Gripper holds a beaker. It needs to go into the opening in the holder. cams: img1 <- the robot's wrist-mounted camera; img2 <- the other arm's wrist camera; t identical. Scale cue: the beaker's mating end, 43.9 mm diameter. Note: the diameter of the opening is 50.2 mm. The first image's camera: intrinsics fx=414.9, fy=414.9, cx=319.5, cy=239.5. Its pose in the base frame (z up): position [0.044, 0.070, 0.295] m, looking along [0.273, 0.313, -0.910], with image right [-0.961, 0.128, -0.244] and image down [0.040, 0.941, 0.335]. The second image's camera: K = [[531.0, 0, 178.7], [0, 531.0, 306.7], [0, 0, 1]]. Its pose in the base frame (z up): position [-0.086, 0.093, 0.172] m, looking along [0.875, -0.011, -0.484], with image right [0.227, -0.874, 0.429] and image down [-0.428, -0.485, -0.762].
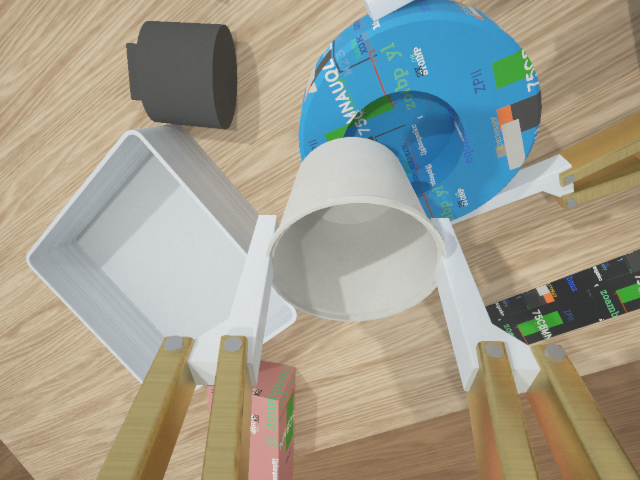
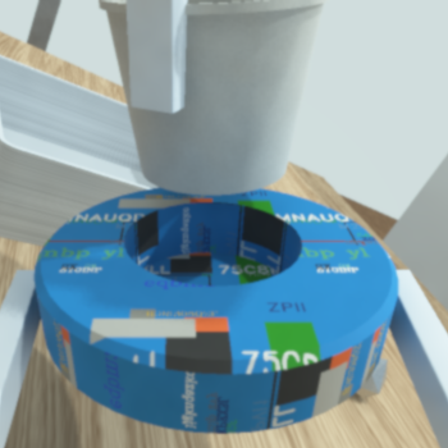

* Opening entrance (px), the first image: (401, 149)
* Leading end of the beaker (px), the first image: (349, 184)
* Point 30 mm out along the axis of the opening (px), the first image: (412, 192)
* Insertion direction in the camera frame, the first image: [0.02, -0.68, 0.74]
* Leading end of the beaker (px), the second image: (213, 166)
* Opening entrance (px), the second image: (212, 238)
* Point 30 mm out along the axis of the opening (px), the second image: (216, 131)
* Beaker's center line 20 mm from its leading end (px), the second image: (213, 98)
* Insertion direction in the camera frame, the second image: [0.00, 0.82, 0.57]
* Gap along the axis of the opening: 12 mm
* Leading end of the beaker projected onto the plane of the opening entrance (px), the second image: (212, 204)
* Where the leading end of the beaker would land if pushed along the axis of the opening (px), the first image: (349, 168)

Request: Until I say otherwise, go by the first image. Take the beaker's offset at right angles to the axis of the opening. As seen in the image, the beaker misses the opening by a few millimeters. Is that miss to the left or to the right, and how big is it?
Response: To the left, 23 mm

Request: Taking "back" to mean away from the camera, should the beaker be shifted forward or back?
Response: forward

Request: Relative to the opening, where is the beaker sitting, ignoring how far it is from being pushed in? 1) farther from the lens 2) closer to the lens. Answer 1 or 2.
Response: 1

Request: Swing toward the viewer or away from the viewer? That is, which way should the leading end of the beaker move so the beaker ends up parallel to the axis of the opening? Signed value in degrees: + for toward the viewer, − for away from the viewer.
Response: -2
